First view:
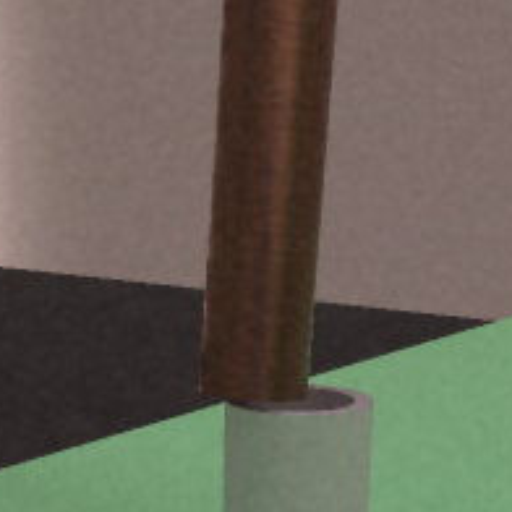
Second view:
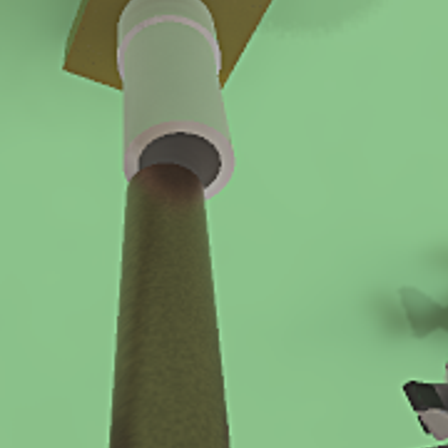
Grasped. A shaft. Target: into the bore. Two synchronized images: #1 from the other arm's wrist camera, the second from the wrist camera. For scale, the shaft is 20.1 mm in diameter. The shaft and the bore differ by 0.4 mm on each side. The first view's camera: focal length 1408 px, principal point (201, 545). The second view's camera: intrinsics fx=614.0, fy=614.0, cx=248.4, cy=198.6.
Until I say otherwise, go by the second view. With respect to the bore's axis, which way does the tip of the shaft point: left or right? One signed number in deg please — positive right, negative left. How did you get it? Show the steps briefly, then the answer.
Tip at (165, 195)
50 mm back along its center line: (168, 347)
If it were straight, that would be at (176, 362)
The difference has a component of 6.8 px left
At about 5.14 px/mm, that's 6.8 / 5.14 = 1.3 mm
Its rear end leans asin(1.3 / 50) = 1° that way, so its tip points right
Answer: 1
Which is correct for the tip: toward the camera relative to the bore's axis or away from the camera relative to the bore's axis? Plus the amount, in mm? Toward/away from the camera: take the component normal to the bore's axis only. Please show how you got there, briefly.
The second view: tip at (165, 195), bore at (179, 166)
The first view: tip at (252, 394), bore at (299, 398)
Let g be the gap along the axis, d the offset away from the second view's camera, and s the offset to the right in the second view
s ≈ -4.2 mm
In the second view it looks 7.2 mm out along the axis: 0.63 g + 0.77 d + 0.02 s = 7.2
In the first view it looks 0.7 mm out along the axis: 0.98 g - 0.16 d - 0.14 s = 0.7
Solving: g = 1.5 mm, d = 8.3 mm
Answer: Away, 8.3 mm
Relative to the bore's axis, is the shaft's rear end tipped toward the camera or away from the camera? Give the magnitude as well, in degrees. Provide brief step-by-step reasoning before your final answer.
If it were straight, the shaft would be seen about 42° from end-on
It's seen about 36° from end-on
Its rear end leans 42 - 36 = 6° toward the camera, so its tip points away from the camera
Answer: Toward, 6°
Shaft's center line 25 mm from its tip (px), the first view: (262, 256)
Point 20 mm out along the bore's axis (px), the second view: (185, 221)
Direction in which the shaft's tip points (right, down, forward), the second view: [-0.12, -0.60, 0.79]
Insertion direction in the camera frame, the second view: [-0.14, -0.67, 0.73]
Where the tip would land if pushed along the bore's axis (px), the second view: (165, 191)
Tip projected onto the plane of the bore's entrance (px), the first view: (252, 401)
